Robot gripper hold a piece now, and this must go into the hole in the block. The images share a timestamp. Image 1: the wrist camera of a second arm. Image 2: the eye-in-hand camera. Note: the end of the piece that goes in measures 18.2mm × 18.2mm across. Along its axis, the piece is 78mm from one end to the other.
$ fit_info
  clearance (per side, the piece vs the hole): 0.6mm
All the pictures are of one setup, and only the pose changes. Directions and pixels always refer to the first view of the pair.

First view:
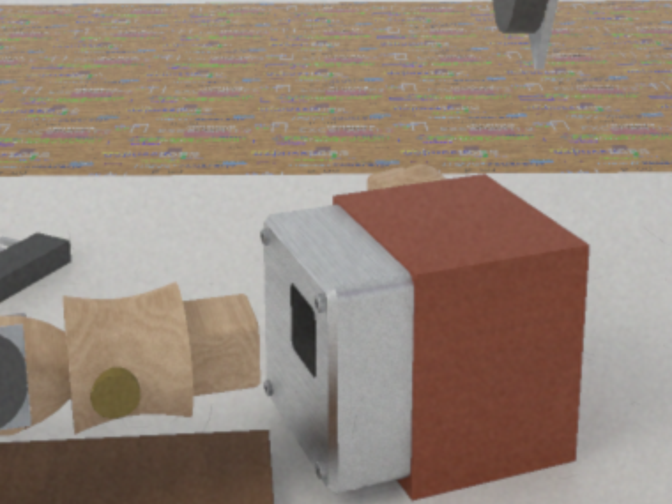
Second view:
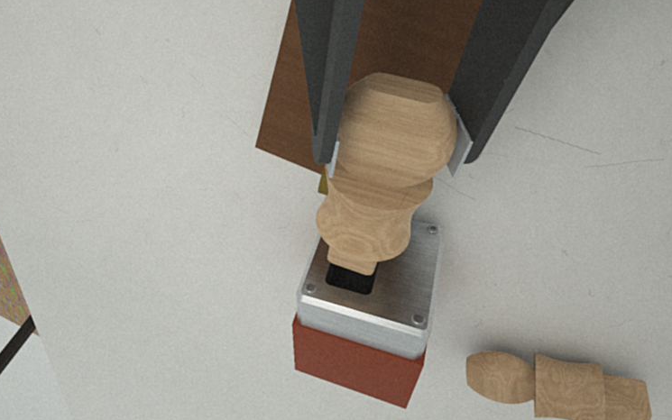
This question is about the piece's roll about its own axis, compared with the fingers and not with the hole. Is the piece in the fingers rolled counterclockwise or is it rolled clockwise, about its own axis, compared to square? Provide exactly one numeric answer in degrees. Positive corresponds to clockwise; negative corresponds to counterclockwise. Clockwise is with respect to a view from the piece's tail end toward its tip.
24
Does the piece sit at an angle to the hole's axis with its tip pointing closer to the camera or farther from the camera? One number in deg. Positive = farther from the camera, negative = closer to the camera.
-5
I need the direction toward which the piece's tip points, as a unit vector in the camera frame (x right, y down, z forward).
[0.97, -0.08, 0.23]

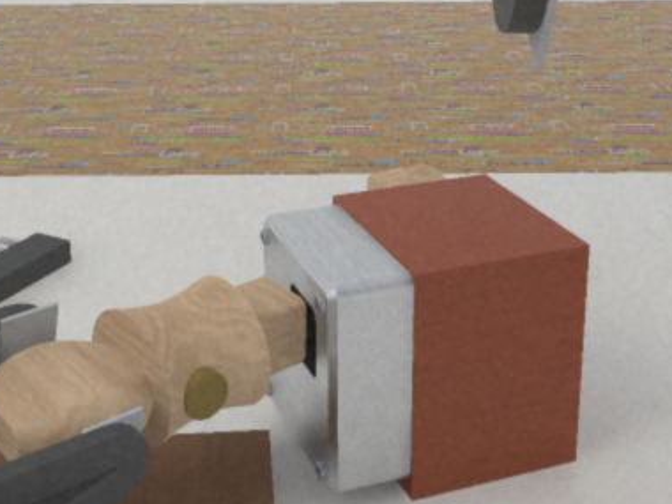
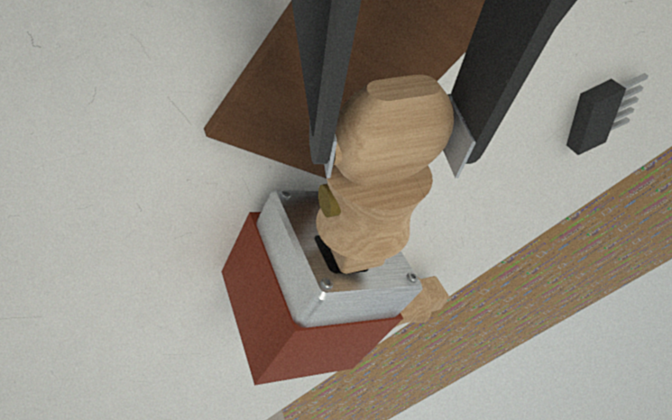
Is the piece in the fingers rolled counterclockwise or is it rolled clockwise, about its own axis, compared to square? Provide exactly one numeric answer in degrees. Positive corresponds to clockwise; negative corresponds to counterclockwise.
-14
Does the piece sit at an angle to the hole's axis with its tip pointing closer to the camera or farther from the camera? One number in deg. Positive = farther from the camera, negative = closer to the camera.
17
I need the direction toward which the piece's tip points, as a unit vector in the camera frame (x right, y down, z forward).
[0.77, -0.19, 0.61]

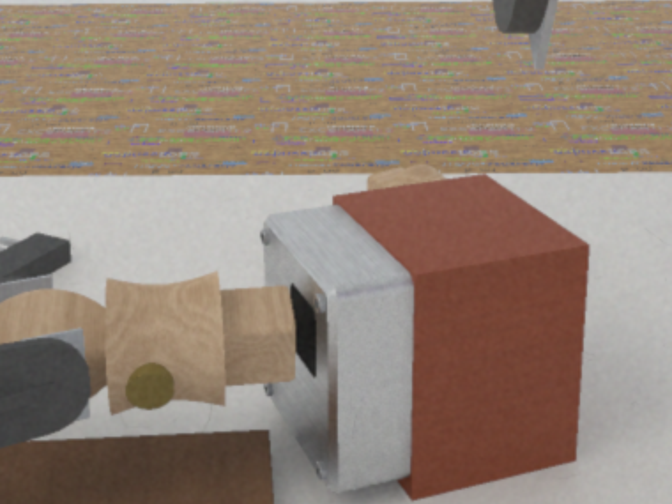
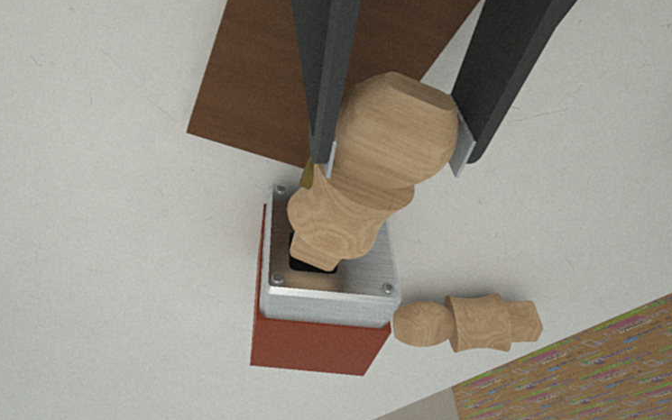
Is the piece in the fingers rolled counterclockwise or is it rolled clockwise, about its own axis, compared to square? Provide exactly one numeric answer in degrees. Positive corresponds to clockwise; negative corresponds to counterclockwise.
16
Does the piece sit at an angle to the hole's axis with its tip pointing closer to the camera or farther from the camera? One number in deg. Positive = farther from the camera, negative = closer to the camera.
-11
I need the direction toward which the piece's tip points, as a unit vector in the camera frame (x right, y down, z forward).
[0.99, -0.05, 0.12]
